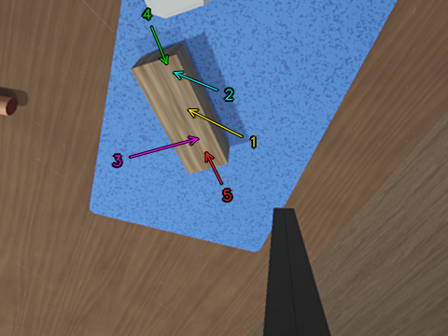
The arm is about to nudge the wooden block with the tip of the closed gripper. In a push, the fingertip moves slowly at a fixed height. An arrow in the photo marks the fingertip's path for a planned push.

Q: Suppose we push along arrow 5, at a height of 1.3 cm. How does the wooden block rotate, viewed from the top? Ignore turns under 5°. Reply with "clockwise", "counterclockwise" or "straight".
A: straight
